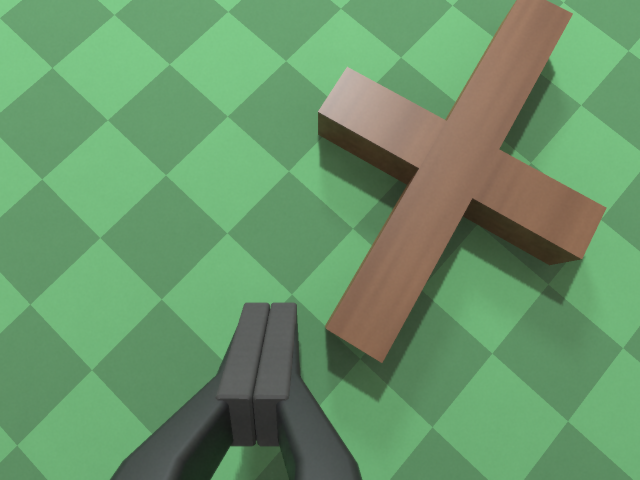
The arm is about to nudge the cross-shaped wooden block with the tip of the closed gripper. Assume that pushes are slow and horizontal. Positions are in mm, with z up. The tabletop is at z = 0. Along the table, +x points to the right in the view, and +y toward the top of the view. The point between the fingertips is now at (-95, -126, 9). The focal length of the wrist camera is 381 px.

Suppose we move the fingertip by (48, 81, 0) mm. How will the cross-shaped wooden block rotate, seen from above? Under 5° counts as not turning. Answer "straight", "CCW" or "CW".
CW
